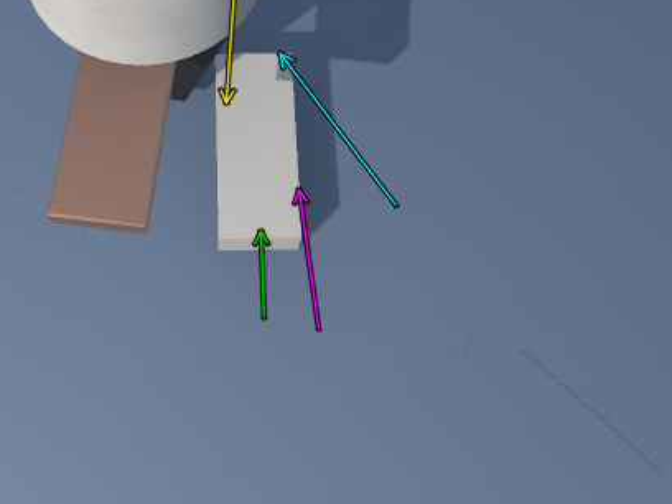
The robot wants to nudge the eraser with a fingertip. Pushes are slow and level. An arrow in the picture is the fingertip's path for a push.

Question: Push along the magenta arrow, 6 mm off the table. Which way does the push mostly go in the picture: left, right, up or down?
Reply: up

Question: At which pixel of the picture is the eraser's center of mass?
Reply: (255, 149)

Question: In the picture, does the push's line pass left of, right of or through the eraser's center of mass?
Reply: Right of it

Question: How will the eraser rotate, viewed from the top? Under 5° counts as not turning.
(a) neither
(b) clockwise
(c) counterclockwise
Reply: c
